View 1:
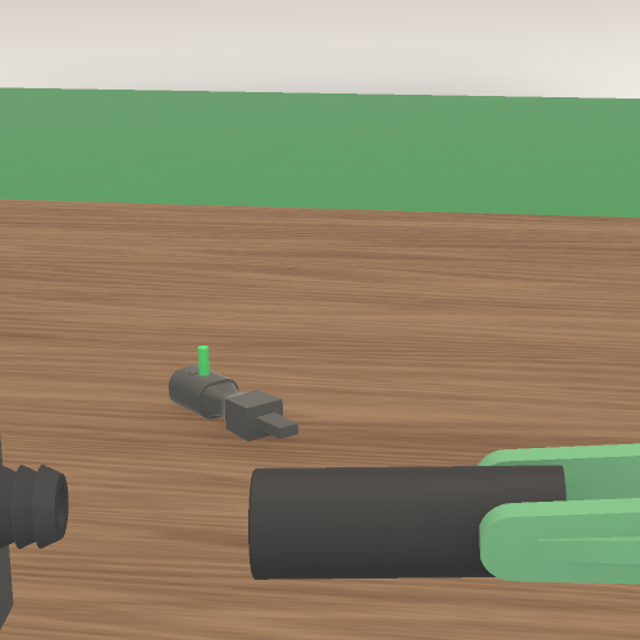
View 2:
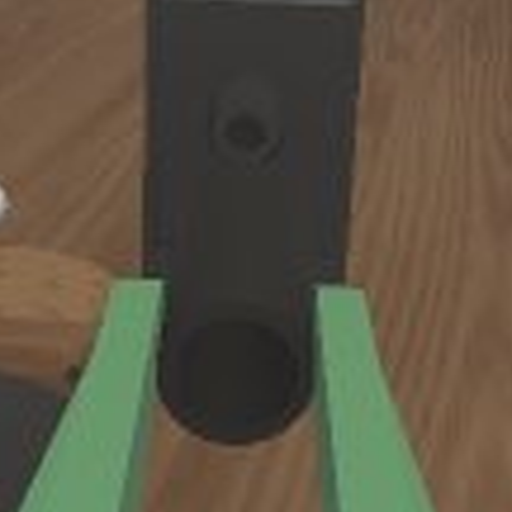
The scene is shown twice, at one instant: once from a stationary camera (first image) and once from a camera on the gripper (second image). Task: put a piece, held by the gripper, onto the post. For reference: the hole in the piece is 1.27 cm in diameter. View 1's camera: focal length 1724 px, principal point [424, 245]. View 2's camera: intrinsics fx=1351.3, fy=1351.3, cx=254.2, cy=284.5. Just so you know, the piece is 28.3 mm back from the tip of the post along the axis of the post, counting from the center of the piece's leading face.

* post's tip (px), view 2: [245, 134]
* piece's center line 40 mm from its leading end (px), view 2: [236, 350]
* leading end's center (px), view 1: [254, 523]
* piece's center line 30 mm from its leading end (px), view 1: [456, 521]
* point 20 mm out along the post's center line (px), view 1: [197, 504]

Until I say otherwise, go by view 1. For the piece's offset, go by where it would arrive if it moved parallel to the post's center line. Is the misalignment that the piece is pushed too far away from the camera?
Yes

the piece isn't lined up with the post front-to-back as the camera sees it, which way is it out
back, away from the camera
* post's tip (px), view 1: [61, 506]
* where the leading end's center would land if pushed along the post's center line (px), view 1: [62, 525]
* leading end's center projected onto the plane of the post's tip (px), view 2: [244, 153]
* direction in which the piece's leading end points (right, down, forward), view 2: [0.01, -0.39, 0.92]
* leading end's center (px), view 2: [242, 218]
